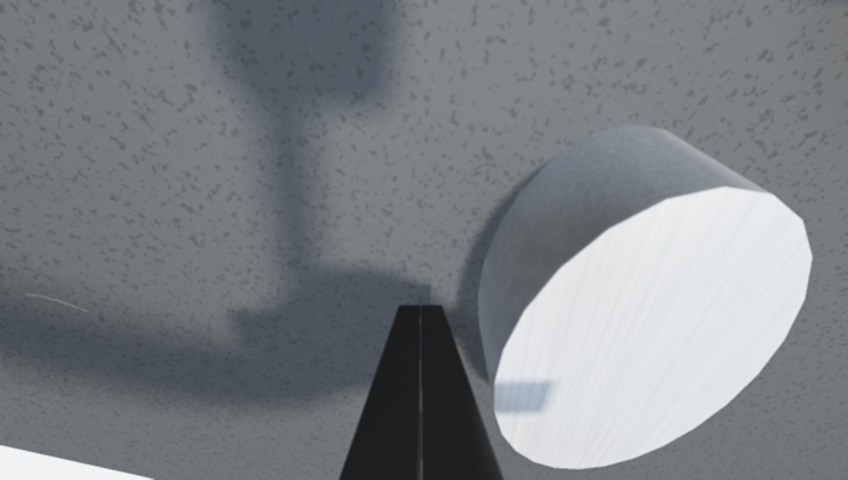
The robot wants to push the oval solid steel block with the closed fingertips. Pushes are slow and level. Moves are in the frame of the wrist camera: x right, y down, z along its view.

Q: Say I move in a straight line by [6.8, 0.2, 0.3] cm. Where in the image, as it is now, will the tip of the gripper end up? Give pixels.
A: [602, 317]

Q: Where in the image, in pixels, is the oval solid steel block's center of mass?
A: [599, 330]

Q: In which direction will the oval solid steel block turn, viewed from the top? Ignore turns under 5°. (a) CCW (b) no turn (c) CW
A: b
